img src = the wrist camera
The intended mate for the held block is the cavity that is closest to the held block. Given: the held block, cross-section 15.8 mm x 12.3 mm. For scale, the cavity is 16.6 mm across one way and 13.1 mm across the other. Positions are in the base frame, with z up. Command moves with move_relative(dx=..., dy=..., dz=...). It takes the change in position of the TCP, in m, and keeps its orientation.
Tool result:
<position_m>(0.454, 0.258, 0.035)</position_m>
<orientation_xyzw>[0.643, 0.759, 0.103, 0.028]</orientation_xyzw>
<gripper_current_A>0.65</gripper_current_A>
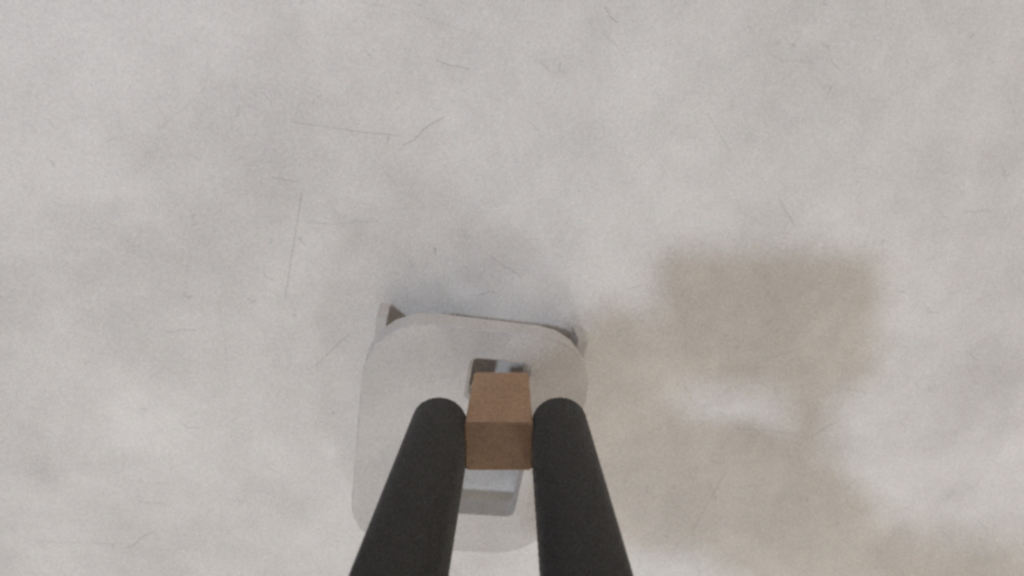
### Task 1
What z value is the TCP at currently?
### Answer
0.035
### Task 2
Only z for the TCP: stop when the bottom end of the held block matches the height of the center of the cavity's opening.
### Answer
move_relative(dx=0.000, dy=0.000, dz=-0.007)
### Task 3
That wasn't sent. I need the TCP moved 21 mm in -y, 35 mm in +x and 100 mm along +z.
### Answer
move_relative(dx=0.035, dy=-0.021, dz=0.100)
